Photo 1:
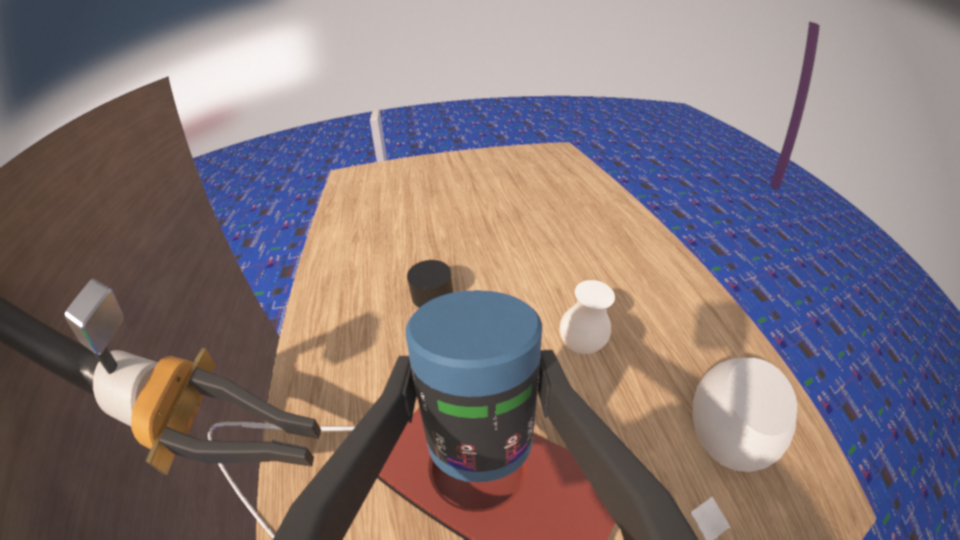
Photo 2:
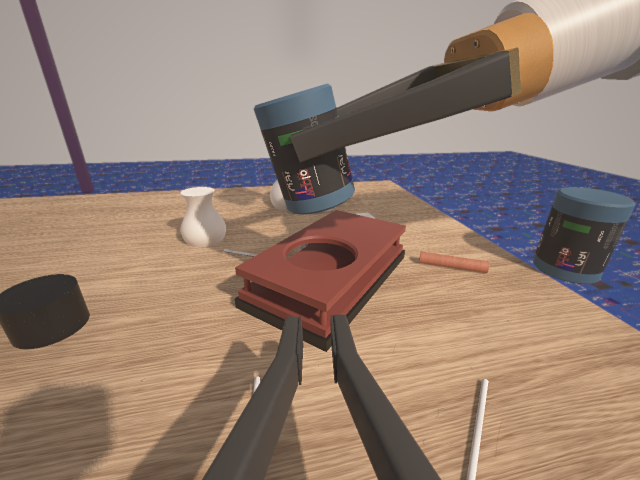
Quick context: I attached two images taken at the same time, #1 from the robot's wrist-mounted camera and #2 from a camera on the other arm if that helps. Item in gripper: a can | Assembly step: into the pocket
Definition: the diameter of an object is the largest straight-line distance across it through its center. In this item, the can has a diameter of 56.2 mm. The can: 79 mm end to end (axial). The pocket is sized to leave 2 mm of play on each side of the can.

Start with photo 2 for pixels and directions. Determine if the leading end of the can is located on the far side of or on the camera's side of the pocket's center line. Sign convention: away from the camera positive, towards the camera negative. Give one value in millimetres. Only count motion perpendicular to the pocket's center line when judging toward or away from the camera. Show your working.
Photo 2: bottom at [321, 200], pocket at [320, 251]
Photo 1: bottom at [480, 441], pocket at [477, 465]
Let g be the gap along the axis, d the offset away from photo 2's camera, and s the offset to the right in photo 2
s ≈ -0.2 mm
In photo 2 it looks 41.0 mm out along the axis: 0.89 g + 0.46 d = 41.0
In photo 1 it looks 3.1 mm across the axis (right is positive): 0.99 d - 0.13 s = 3.1
Solving: g = 44.5 mm, d = 3.1 mm
Final answer: 3.1

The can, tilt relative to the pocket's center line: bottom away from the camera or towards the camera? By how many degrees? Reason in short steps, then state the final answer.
If it were straight, the can would be seen about 72° from end-on
It's seen about 72° from end-on
Its top leans 72 - 72 = 0°
Final answer: 0 degrees

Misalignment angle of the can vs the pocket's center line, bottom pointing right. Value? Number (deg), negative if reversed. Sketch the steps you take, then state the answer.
Bottom at [321, 200]
50 mm back along its center line: [303, 137]
If it were straight, that would be at [322, 134]
The difference has a component of 18.8 px left
At about 1.36 px/mm, that's 18.8 / 1.36 = 13.8 mm
Its top leans asin(13.8 / 50) = 16° that way, so its bottom points right
Final answer: 16
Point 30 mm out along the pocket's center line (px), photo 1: [475, 450]
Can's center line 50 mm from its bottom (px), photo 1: [476, 374]
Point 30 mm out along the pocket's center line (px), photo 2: [321, 218]
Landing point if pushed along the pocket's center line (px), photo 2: [320, 249]
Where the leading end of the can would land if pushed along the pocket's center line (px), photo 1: [481, 465]

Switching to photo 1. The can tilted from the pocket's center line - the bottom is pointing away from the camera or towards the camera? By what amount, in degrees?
Towards, 16 degrees

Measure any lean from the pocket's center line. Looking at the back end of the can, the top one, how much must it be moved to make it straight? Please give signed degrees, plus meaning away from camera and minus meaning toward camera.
-16°

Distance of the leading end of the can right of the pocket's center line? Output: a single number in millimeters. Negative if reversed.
3.1

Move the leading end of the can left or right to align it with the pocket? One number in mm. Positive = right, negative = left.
-3.1
